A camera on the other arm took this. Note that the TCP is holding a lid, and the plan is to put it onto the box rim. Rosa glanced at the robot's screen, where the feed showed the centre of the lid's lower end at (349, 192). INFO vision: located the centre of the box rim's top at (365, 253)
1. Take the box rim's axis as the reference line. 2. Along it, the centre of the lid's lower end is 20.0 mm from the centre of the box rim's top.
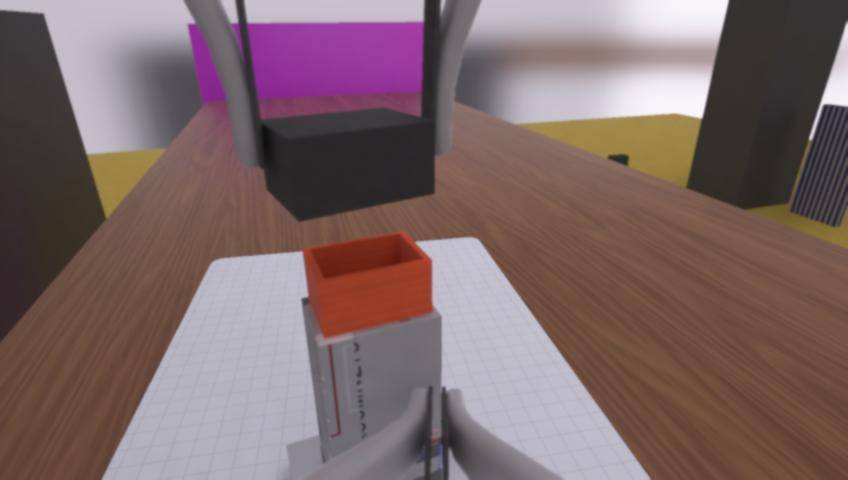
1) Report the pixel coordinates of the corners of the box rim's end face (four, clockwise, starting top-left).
(302, 248), (403, 230), (432, 259), (317, 282)
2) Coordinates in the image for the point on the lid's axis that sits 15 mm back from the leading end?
(345, 140)
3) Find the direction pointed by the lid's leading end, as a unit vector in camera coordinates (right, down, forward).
[0.01, 0.91, 0.41]
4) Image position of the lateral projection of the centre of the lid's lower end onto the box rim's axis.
(361, 191)
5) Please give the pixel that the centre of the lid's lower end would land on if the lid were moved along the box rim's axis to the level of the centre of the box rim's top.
(354, 255)
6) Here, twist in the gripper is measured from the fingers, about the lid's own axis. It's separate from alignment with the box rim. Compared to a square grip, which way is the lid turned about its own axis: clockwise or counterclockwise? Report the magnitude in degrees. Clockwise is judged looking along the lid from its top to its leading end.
16 degrees counterclockwise
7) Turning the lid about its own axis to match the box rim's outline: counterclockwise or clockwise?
clockwise
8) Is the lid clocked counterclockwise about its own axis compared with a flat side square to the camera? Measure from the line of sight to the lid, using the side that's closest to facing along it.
yes
